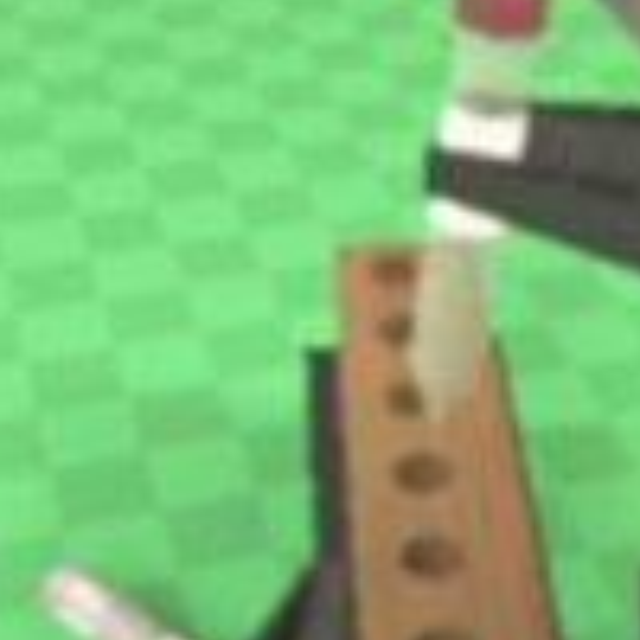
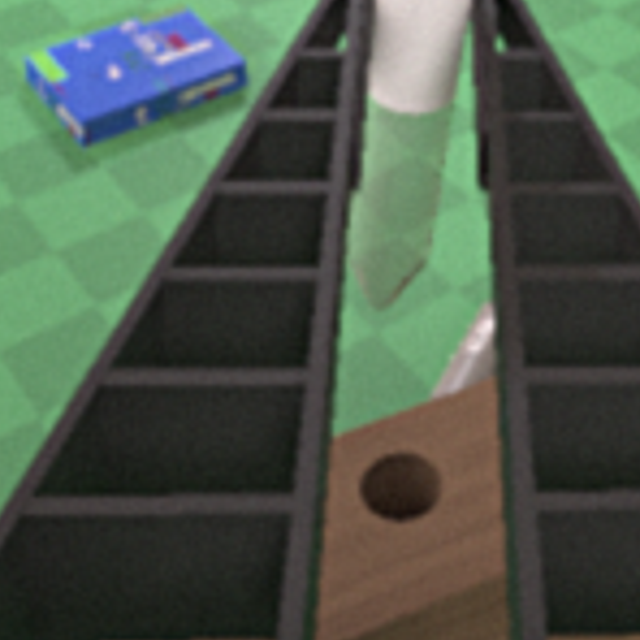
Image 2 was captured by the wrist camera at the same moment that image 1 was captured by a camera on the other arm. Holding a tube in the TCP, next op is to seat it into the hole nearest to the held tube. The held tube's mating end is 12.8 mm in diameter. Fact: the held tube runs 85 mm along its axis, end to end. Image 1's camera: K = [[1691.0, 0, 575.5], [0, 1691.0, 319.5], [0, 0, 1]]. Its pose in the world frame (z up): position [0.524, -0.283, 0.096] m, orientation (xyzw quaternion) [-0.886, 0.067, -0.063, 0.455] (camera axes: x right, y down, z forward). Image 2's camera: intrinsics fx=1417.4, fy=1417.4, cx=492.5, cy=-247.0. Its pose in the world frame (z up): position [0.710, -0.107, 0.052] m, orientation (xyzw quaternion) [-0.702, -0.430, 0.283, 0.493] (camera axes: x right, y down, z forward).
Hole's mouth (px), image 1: (433, 556)
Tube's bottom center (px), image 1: (438, 416)
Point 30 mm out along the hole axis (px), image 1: (434, 441)
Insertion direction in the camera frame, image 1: [-0.05, 0.81, 0.58]
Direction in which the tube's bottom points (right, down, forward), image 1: [-0.17, 0.85, 0.50]
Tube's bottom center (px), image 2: (379, 302)
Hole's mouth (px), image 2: (401, 486)
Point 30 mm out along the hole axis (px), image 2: (402, 340)
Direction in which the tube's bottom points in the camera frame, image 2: [-0.14, 0.89, 0.43]
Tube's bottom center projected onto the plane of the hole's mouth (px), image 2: (379, 497)
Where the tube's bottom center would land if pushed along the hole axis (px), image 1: (438, 570)

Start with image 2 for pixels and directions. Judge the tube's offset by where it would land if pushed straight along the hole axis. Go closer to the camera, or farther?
Farther.

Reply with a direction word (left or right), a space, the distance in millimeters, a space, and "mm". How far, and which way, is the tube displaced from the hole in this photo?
left 3.5 mm

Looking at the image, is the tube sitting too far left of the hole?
Yes

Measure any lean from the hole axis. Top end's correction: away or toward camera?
away

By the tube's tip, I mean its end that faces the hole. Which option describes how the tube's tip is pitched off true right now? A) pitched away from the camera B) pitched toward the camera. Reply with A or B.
A

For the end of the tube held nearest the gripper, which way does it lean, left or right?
right

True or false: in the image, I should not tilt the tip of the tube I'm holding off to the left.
True

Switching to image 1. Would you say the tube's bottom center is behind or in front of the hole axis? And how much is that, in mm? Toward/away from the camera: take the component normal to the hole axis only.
In front, 3.9 mm

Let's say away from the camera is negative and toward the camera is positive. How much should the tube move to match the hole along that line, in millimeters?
-3.9 mm
